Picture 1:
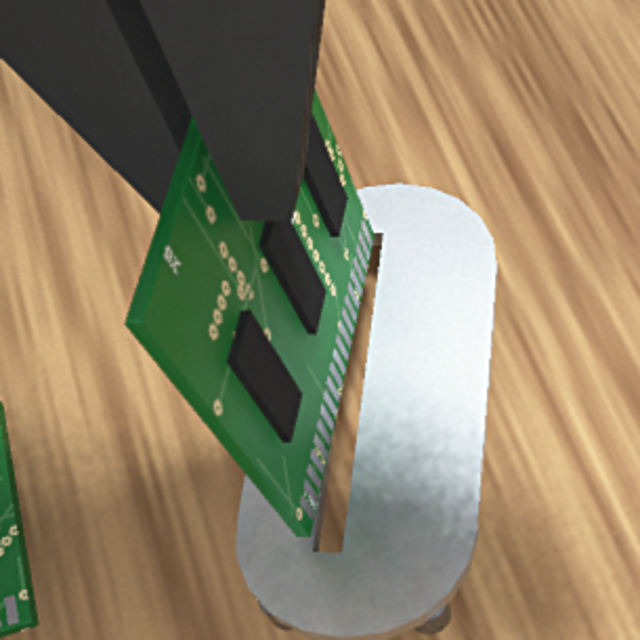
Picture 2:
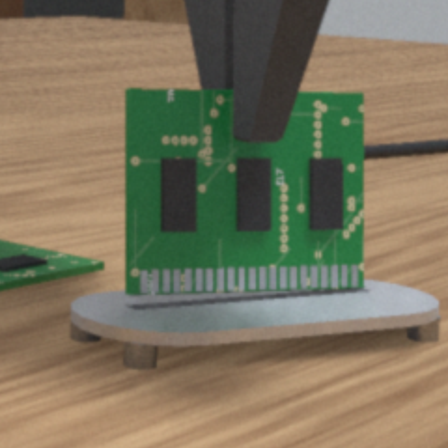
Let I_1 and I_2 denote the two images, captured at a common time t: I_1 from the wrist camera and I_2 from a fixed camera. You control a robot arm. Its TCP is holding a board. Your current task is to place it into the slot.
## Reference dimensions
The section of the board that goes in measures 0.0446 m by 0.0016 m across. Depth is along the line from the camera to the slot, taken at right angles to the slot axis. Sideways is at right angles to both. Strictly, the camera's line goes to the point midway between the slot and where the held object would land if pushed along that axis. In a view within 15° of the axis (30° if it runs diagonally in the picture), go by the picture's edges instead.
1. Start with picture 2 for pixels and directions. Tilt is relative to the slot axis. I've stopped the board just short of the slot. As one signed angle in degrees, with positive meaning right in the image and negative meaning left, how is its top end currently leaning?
-3°
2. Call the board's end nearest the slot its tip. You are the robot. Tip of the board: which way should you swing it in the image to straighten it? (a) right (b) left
b
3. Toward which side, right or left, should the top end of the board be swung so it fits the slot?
right
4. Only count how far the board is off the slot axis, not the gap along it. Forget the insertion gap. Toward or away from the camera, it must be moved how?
Toward the camera
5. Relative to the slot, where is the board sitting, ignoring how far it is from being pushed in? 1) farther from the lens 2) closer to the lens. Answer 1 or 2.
1
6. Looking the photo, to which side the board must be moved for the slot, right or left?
Right
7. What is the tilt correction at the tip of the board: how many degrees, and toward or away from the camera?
7° away from the camera
